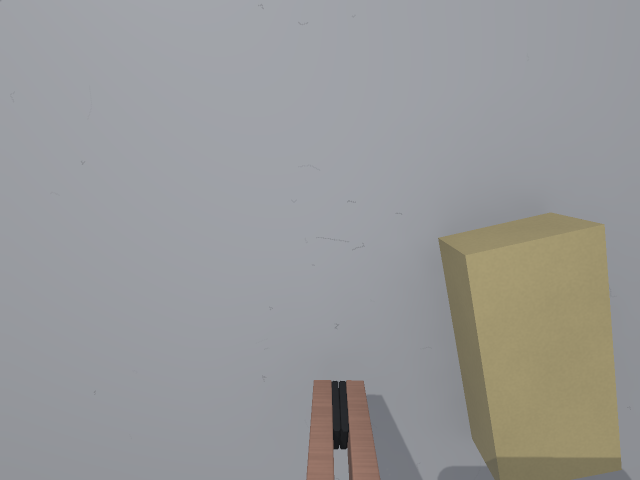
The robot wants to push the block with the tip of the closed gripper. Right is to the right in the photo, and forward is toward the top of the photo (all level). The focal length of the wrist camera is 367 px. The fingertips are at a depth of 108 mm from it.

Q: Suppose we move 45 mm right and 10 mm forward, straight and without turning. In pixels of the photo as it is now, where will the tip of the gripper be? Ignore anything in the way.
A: (493, 358)

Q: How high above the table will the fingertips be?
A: 11 mm

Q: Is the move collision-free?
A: No

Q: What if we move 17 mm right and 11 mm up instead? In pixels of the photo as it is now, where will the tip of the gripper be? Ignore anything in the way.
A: (405, 414)

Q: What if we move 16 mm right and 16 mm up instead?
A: (405, 429)
